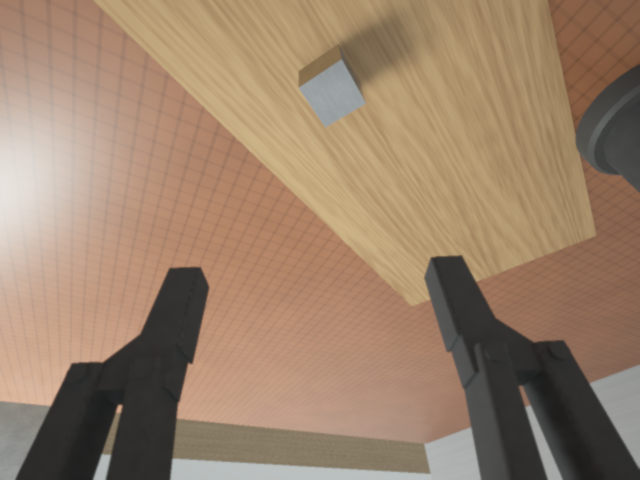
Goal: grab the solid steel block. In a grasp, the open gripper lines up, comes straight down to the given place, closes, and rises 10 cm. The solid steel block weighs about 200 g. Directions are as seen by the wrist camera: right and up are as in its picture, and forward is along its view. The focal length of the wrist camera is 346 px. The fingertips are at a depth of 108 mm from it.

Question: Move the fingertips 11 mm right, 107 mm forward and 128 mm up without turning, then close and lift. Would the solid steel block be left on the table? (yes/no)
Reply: yes

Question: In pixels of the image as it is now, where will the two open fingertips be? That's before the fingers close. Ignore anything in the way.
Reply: [281, 52] and [392, 48]

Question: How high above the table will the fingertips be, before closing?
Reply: 9 mm

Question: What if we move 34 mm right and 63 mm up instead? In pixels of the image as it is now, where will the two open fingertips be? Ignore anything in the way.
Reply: [315, 73] and [535, 65]

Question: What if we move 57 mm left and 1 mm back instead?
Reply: [17, 277] and [242, 267]

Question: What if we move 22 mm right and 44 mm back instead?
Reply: [246, 302] and [620, 286]

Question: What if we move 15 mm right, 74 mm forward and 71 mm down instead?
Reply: [280, 398] and [412, 392]

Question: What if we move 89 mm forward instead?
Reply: [257, 260] and [378, 255]

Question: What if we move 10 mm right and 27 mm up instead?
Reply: [239, 190] and [460, 182]

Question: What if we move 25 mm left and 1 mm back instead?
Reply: [123, 277] and [348, 267]

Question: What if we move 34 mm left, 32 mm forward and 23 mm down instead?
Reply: [147, 324] and [318, 316]
